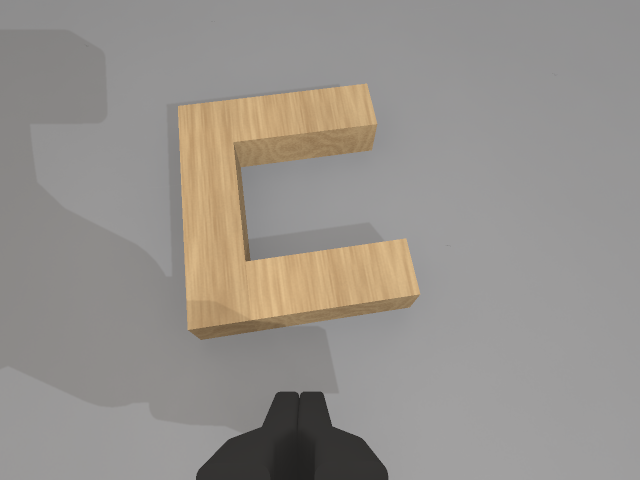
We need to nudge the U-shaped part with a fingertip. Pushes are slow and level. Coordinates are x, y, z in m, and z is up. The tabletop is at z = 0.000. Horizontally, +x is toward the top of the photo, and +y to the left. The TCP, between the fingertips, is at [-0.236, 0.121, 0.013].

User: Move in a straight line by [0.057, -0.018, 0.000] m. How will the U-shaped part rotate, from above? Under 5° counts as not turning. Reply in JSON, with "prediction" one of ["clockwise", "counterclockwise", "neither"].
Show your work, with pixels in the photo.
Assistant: The push goes from [299, 428] to [351, 259].
In the photo, it goes mostly up.
The center of mass is at [271, 205]. Projected to the push's height, it's at [270, 200].
The push's line passes right of the center of mass.
Pushing up, right of the center of mass, turns it counterclockwise.
Answer: {"prediction": "counterclockwise"}

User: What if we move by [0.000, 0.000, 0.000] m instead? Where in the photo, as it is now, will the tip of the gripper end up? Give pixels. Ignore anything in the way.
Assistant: [300, 428]
